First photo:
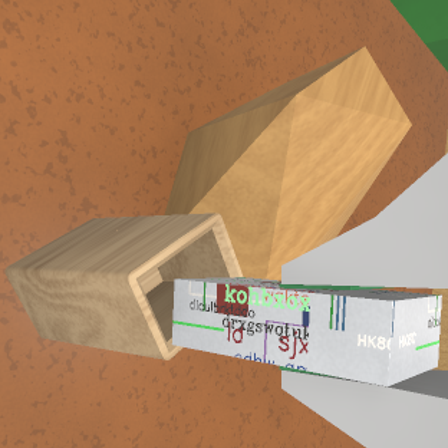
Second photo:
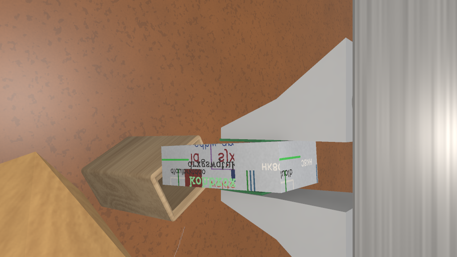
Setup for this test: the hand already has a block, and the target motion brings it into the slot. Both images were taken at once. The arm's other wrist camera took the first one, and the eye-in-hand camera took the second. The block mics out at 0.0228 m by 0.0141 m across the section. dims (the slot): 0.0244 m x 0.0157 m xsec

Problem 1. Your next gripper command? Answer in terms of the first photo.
Roll the block 29.5° counterclockwise, as seen from its tail end. Move the block 5.5 mm up in the image and 3.5 mm toward the camera. Then guide it straight in.
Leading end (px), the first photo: [209, 308]
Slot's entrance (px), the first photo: [195, 283]
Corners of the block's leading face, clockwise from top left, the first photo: [174, 278], [243, 277], [240, 334], [171, 344]
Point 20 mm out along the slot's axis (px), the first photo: [263, 287]
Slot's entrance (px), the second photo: [187, 176]
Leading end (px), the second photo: [184, 163]
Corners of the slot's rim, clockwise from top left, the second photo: [159, 178], [198, 144], [210, 174], [175, 211]
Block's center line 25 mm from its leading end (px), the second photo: [234, 163]
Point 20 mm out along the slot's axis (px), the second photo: [225, 180]
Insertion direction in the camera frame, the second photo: [-0.78, 0.02, 0.62]
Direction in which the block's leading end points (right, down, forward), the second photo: [-0.77, 0.06, 0.64]
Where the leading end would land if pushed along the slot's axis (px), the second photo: [181, 162]
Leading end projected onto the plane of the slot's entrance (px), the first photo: [204, 308]
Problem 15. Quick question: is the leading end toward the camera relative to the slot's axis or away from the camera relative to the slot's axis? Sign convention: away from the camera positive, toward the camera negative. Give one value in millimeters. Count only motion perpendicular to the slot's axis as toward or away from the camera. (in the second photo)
-3.8
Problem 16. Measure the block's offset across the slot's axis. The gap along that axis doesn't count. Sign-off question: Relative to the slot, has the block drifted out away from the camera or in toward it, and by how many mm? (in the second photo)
In toward the camera, 3.8 mm
